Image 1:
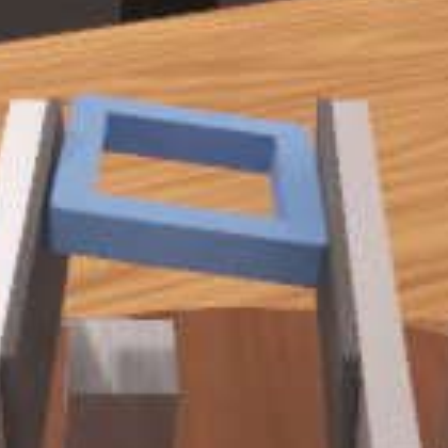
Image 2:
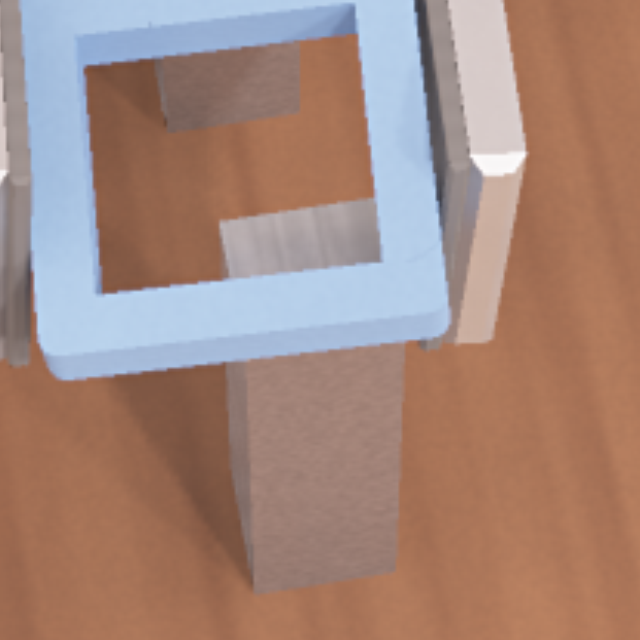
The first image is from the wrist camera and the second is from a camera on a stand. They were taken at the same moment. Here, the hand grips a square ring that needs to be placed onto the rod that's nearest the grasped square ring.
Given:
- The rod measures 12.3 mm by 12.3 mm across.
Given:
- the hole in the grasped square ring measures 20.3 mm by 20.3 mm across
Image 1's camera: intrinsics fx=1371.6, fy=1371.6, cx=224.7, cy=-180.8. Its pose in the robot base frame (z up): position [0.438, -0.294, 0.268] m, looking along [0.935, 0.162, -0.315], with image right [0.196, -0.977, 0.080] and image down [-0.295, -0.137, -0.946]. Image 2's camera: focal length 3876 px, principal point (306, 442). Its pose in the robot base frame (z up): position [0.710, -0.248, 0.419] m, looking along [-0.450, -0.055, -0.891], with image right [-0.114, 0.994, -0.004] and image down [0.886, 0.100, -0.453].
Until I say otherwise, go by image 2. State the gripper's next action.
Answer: Swing the square ring's tail end 4° right and 7° away from the camera, pivoting on its lower end. Twist it 5° counterclockwise, as seen from its tail end. Shift the square ring 0.57 cm right. Then slide it straight on.
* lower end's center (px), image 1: (184, 203)
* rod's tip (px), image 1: (122, 354)
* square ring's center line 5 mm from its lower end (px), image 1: (191, 162)
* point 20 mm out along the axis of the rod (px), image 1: (132, 205)
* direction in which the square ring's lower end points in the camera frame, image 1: [-0.16, 0.97, 0.20]
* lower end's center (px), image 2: (233, 176)
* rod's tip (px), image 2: (311, 277)
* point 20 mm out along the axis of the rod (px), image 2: (310, 141)
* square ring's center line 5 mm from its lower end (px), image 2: (226, 147)
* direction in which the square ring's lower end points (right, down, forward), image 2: [0.08, 0.34, 0.94]
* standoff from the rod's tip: 1.93 cm
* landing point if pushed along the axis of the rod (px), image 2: (238, 305)
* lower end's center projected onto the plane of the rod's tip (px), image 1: (173, 346)
